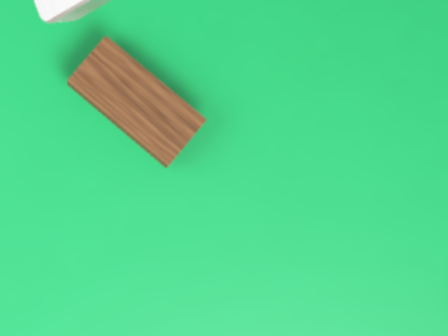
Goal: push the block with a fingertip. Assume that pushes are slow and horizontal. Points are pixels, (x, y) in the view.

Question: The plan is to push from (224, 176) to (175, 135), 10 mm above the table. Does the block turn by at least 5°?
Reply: No
